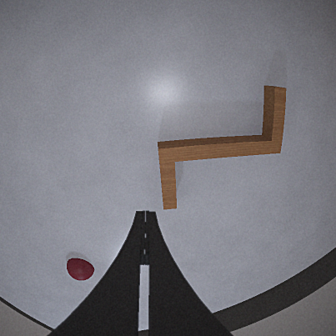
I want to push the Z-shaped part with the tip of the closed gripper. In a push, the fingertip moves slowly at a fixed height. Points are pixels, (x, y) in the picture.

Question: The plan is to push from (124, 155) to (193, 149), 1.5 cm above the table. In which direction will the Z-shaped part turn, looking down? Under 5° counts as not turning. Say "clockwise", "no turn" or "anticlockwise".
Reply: no turn
